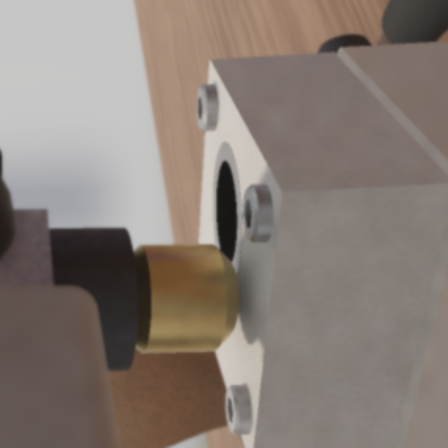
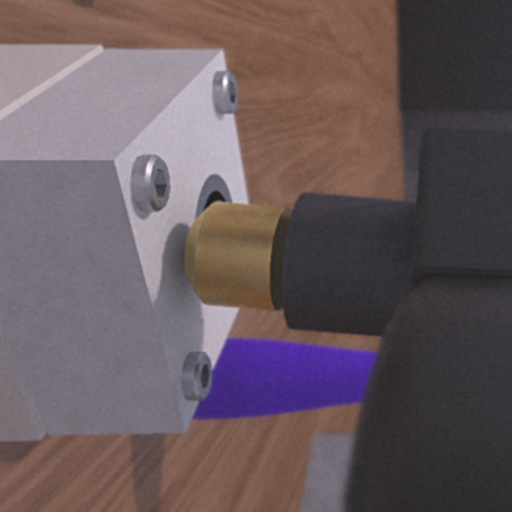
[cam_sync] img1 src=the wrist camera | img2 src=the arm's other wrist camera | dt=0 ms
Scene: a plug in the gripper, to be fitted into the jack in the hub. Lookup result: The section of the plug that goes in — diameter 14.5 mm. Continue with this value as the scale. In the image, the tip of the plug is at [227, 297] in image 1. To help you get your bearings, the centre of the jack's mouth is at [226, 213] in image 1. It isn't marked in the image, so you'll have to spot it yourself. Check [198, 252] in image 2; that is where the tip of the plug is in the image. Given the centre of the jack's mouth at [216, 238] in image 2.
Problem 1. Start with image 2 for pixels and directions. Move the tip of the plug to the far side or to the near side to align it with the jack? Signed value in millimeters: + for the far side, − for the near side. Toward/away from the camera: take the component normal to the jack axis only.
14
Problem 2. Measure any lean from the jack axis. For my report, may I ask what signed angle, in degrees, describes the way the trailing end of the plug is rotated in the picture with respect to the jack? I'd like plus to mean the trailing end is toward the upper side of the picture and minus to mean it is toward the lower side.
-5.2°
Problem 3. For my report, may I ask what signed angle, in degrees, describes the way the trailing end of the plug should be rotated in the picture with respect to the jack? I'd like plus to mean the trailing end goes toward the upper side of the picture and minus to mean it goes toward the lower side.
+5.2°
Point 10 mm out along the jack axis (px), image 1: [156, 217]
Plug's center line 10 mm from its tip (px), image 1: [154, 298]
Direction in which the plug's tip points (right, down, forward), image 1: [1.00, -0.02, 0.06]
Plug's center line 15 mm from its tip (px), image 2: [306, 261]
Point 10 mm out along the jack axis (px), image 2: [280, 237]
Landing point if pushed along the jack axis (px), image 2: [183, 252]
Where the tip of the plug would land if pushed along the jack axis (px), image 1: [242, 296]
